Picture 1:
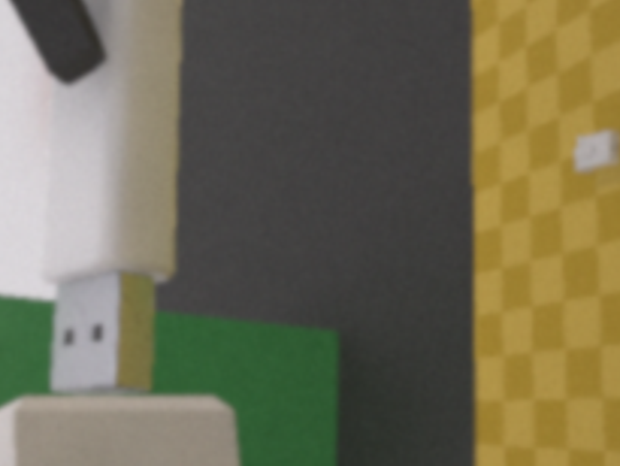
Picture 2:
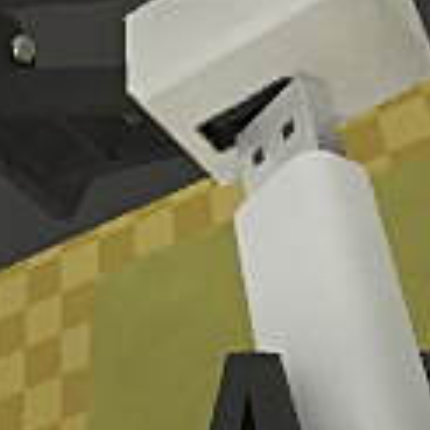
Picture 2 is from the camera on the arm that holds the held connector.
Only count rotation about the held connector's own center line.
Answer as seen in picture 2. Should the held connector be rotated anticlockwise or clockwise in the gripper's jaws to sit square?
Anticlockwise
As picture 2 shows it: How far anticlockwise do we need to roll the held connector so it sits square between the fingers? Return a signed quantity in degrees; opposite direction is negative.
32
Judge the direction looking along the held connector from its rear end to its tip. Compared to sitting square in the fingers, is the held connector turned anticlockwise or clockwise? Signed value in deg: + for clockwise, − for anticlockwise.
32
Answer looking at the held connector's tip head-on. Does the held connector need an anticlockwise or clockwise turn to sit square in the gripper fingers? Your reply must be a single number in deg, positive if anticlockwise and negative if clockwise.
-32
